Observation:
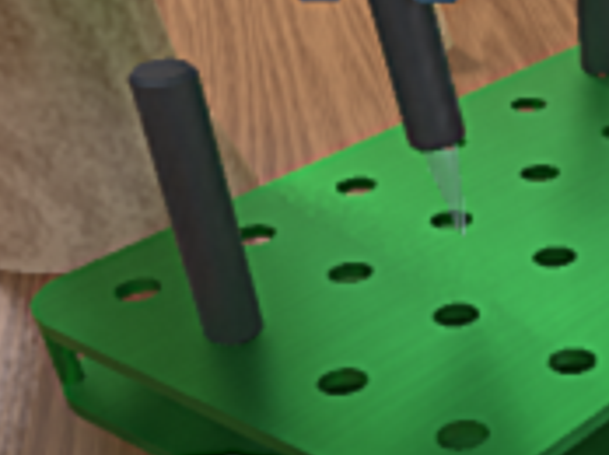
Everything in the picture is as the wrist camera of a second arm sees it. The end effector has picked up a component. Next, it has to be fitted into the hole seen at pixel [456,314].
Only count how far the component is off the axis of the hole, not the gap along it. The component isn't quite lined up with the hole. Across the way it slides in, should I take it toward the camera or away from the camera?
toward
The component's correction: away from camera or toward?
Toward the camera.
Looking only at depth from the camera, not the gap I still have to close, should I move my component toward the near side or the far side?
Toward the near side.
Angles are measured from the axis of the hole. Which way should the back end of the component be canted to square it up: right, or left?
It should be canted right.
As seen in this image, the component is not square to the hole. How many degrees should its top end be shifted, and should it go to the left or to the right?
7 degrees, to the right
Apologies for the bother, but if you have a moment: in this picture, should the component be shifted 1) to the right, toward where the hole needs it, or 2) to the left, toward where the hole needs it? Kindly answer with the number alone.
2
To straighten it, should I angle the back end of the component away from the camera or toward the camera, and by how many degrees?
Toward the camera, 6 degrees
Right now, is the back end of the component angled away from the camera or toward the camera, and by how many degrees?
Away from the camera, 6 degrees
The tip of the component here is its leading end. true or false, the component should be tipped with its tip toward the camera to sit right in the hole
false
